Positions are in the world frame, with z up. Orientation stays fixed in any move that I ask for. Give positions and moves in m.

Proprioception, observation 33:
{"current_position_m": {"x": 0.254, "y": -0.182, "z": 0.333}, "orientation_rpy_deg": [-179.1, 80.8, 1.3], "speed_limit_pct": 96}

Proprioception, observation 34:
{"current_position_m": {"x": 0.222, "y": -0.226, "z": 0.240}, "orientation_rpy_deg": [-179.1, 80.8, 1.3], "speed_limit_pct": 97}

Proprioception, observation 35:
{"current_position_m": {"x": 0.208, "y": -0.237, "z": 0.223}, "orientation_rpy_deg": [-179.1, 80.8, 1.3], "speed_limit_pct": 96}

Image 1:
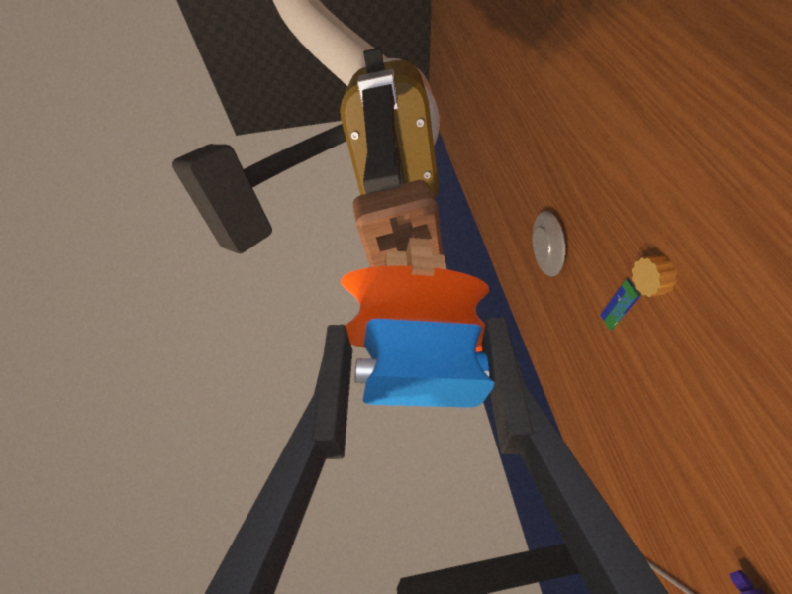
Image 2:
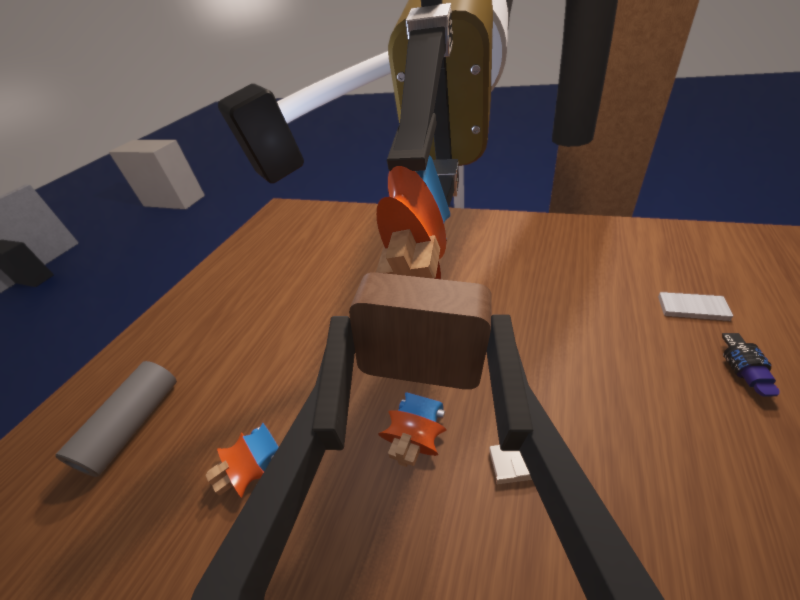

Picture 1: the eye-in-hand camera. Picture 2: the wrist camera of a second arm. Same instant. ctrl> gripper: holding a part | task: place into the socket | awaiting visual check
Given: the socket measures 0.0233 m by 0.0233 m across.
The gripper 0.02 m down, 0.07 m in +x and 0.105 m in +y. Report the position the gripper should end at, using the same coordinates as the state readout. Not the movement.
{"x": 0.278, "y": -0.132, "z": 0.203}
